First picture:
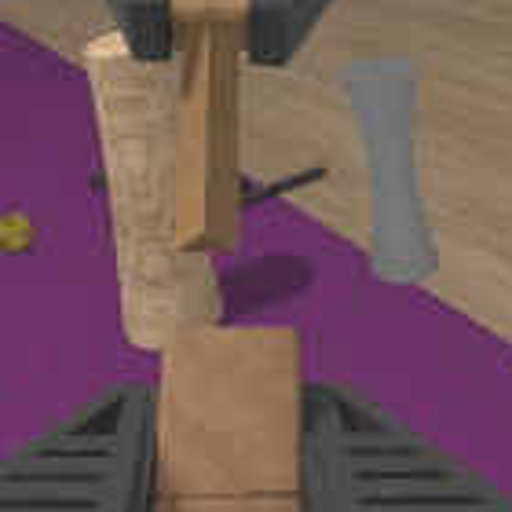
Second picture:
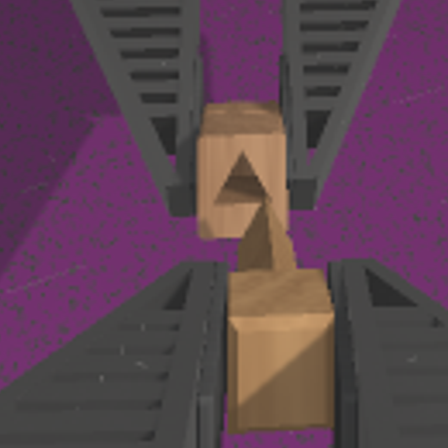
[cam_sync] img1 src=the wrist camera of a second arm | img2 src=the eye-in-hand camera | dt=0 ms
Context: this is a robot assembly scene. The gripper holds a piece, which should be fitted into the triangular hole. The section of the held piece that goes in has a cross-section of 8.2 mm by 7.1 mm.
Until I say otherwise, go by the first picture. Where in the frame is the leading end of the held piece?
[205, 245]
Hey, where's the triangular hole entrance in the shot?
[231, 347]
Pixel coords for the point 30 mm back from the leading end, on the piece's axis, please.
[210, 35]
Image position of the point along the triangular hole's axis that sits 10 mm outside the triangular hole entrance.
[232, 258]
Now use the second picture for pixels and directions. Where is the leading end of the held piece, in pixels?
[265, 227]
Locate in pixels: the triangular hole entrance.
[242, 185]
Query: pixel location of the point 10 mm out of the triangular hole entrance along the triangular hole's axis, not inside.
[242, 207]
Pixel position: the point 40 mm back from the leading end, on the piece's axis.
[279, 359]
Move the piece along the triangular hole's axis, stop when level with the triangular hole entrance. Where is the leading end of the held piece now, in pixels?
[262, 199]
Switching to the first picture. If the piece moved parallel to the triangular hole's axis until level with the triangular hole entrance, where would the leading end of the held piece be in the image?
[202, 352]
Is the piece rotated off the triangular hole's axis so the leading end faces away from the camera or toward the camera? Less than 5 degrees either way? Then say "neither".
neither
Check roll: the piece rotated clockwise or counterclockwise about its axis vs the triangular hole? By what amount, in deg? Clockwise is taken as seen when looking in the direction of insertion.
Clockwise, 1 degree
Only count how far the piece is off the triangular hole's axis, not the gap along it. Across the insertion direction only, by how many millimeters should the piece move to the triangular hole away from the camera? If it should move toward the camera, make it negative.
-2.4 mm
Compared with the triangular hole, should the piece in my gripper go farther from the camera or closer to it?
It should go closer to the camera.
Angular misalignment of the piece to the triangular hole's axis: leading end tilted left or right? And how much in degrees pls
Right, 1 degree
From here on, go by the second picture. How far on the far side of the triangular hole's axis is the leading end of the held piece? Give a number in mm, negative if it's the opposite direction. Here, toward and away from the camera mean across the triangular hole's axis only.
2.4
